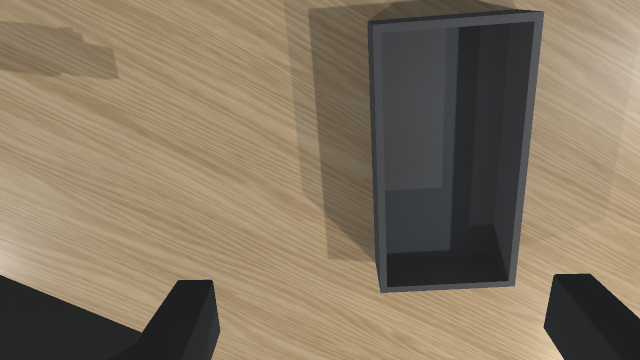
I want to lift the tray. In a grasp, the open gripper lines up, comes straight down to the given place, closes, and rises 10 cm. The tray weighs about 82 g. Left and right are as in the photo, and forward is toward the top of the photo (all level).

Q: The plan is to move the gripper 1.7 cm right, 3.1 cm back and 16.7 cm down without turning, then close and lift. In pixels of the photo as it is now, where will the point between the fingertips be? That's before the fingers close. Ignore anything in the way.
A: (376, 169)

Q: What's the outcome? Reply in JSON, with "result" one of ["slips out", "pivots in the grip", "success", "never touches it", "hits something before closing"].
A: {"result": "success"}

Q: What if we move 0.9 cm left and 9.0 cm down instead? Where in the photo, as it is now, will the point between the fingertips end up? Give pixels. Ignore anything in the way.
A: (336, 166)

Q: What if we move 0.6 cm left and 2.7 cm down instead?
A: (349, 243)

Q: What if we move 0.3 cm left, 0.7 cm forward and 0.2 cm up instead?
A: (368, 285)
